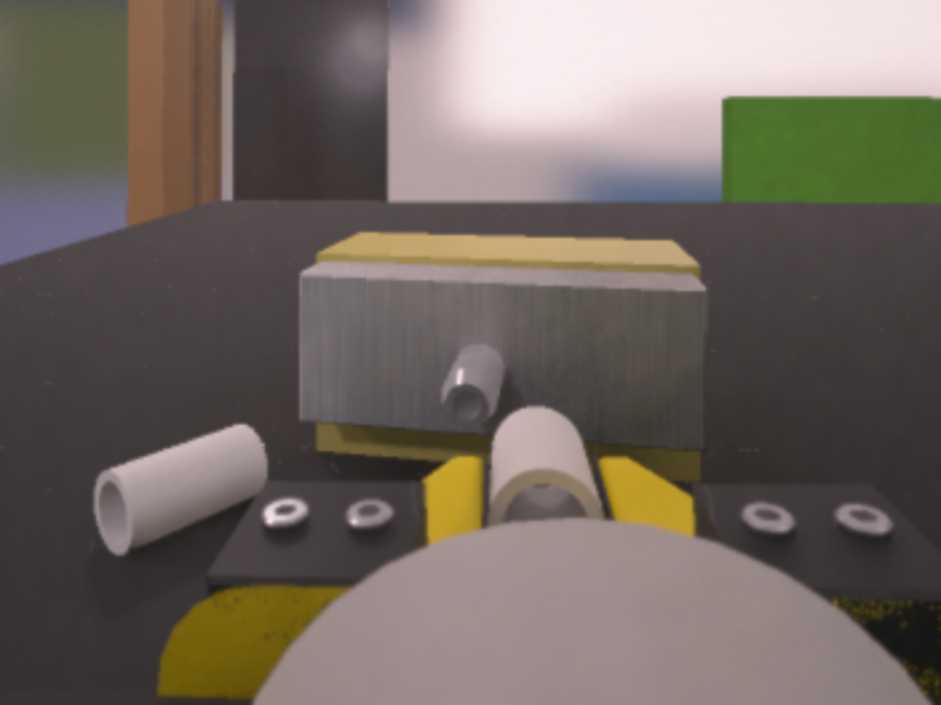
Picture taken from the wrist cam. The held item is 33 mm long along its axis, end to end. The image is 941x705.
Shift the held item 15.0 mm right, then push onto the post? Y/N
No. That move goes the wrong way. Swing the held item's rear end 2.6° left and 6.3° to the far side, pivoting on its leading end. Shift the held item 15.0 mm left. Then guide it straight on.
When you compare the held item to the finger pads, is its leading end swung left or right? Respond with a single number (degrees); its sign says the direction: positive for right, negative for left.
0.6
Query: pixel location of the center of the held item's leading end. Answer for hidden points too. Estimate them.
(537, 452)
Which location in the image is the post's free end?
(466, 406)
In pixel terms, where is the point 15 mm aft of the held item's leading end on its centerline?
(541, 482)
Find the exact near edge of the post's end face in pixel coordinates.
(470, 384)
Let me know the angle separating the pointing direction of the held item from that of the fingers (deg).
7.3°
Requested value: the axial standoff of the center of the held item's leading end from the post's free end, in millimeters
11.9 mm
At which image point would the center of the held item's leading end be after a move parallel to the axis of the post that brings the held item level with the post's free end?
(539, 427)
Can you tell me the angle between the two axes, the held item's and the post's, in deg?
6.8°
